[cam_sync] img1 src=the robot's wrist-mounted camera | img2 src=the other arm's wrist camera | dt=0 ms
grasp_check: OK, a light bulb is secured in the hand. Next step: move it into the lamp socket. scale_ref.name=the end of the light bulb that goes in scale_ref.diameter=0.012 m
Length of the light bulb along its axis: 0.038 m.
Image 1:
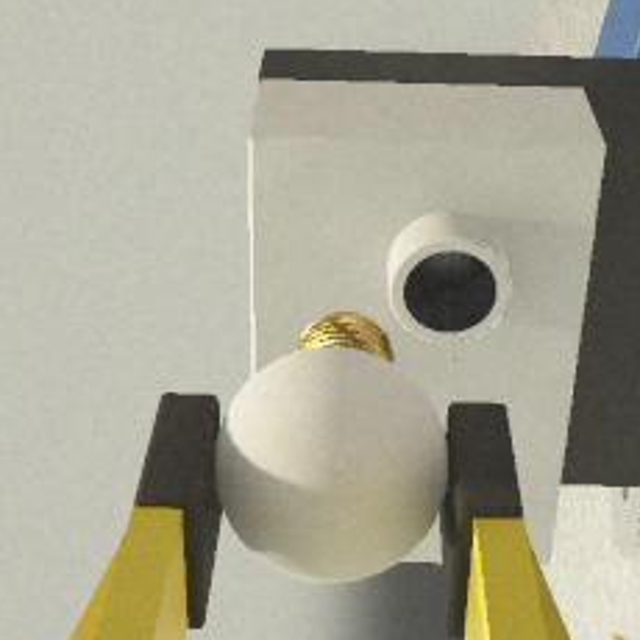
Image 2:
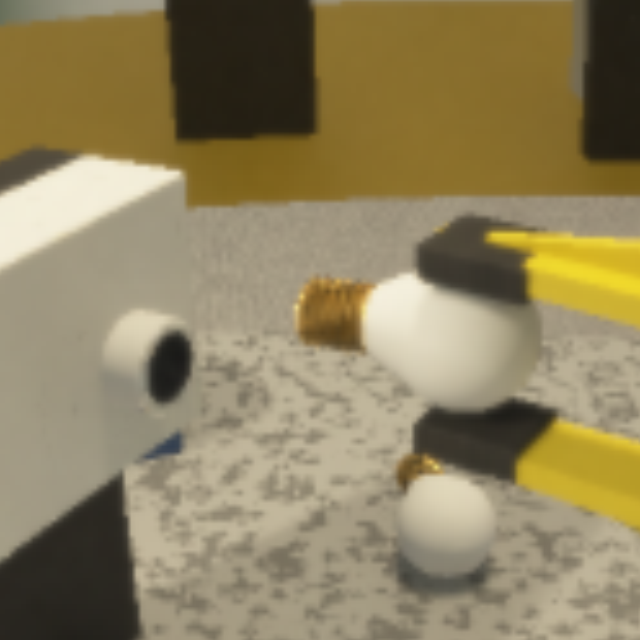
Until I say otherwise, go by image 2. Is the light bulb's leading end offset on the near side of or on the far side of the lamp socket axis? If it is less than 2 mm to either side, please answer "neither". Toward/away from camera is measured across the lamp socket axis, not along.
near side
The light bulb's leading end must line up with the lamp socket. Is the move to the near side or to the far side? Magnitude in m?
0.003 m to the far side
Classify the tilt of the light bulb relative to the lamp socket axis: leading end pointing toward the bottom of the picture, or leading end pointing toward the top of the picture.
down
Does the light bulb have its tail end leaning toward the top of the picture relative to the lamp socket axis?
yes
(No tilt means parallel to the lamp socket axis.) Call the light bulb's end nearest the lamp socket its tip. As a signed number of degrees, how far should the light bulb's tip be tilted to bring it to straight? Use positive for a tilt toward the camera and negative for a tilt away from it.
-4.9°
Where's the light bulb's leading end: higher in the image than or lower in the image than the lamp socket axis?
higher
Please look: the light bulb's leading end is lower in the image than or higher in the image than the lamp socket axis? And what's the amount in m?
0.015 m higher
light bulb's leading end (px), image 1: (345, 353)
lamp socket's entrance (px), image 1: (450, 292)
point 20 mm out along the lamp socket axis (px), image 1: (458, 370)
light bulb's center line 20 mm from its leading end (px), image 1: (335, 433)
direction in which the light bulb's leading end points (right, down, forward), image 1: [0.06, -0.39, 0.92]
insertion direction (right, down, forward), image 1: [0.03, -0.50, 0.87]
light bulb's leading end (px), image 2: (310, 310)
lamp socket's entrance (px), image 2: (169, 367)
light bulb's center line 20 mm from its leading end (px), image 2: (426, 327)
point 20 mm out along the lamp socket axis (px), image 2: (265, 394)
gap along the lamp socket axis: 0.026 m
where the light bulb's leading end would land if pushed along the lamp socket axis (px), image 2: (182, 281)
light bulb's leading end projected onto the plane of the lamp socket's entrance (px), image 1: (348, 254)
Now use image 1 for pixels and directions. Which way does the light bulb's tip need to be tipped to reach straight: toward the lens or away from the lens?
Toward the lens, by 7.1°.
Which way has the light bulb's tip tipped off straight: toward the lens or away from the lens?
Away from the lens, by 7.1°.
